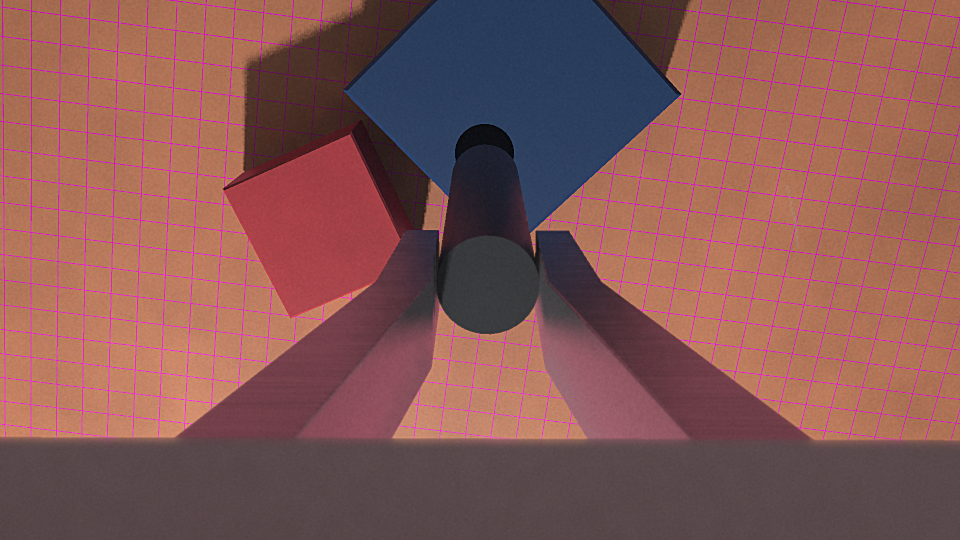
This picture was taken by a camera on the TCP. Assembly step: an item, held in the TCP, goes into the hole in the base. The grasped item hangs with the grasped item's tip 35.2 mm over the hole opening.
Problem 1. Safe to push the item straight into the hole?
Yes. It's lined up and straight, so push it straight in.
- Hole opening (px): (484, 153)
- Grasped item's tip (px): (485, 177)
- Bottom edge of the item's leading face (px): (485, 210)
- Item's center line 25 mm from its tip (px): (485, 199)
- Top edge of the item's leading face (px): (485, 144)
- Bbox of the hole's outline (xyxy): [455, 123, 514, 182]
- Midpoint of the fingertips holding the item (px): (487, 268)
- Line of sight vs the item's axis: 11.1°
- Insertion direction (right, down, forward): [0.00, -0.28, 0.96]
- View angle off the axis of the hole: 9.6°
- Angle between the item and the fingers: 0.0°
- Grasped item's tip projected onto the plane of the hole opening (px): (484, 153)
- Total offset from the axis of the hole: 0 mm
